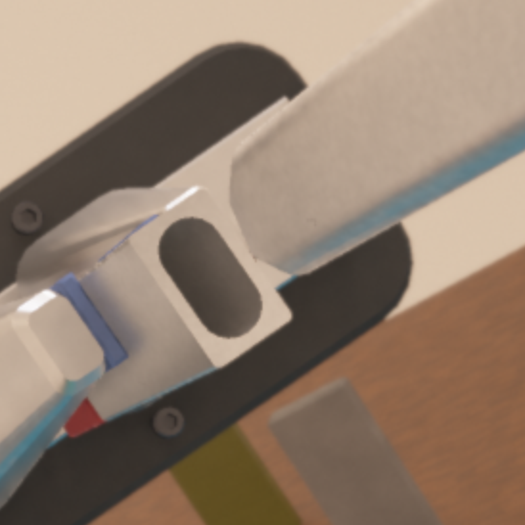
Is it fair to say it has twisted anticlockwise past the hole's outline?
No

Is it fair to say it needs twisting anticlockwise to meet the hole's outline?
Yes

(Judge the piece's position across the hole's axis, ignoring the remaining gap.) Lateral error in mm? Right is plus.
-6.3 mm

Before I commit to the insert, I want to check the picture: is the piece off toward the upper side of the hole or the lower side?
It's off toward the lower side in the picture.

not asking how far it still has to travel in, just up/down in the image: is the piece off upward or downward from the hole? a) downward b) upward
a

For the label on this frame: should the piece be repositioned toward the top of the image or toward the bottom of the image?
Top

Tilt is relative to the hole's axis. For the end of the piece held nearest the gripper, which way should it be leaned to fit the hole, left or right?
left

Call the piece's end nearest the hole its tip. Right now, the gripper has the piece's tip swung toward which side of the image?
Left
